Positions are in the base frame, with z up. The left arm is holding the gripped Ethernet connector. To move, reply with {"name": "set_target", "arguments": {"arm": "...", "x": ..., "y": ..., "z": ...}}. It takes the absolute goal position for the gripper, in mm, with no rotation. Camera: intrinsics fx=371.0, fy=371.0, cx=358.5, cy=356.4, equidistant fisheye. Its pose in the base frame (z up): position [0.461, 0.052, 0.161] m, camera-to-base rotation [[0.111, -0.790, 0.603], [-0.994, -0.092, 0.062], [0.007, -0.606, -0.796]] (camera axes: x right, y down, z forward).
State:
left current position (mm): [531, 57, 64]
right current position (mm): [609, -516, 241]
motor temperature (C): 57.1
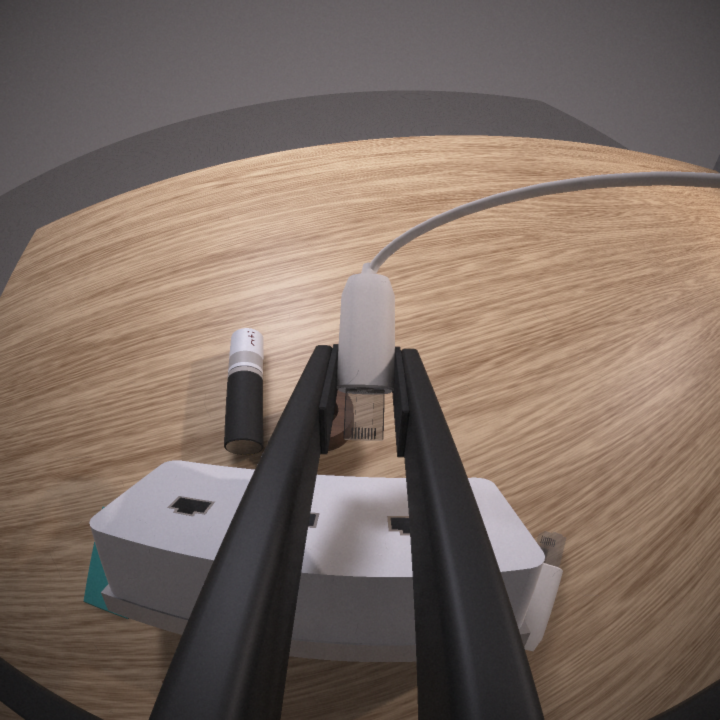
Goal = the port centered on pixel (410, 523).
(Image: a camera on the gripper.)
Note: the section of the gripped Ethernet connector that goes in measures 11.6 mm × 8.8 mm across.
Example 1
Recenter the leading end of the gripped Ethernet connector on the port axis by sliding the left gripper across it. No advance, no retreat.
{"name": "set_target", "arguments": {"arm": "left", "x": 529, "y": 41, "z": 67}}
